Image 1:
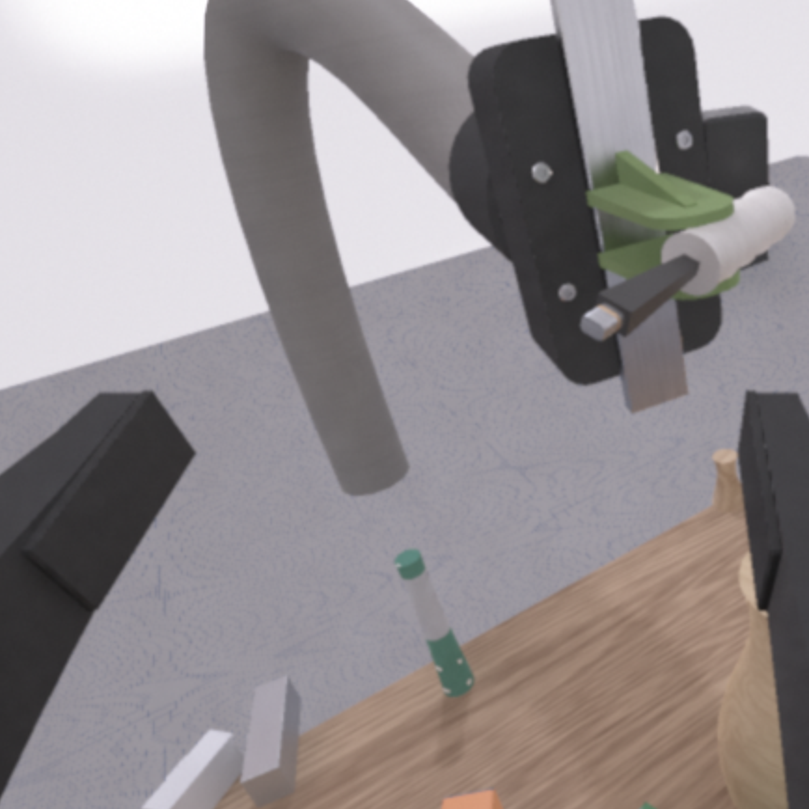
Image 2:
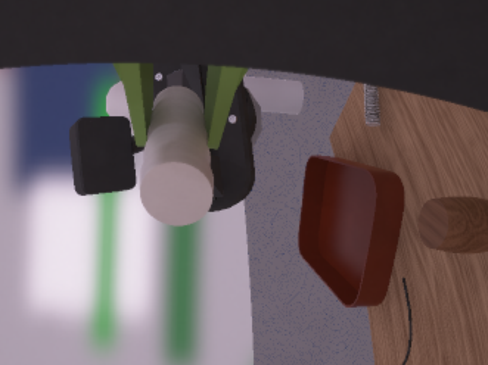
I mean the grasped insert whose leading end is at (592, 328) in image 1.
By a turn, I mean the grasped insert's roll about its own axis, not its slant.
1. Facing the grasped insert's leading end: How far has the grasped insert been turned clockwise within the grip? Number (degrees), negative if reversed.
+25
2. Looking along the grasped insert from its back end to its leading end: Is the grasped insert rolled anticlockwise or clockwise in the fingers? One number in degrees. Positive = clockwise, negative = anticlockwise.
-25
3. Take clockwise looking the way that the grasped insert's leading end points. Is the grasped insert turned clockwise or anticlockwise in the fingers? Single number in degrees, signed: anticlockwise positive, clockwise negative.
+25
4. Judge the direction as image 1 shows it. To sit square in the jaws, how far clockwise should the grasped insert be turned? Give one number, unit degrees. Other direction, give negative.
-25
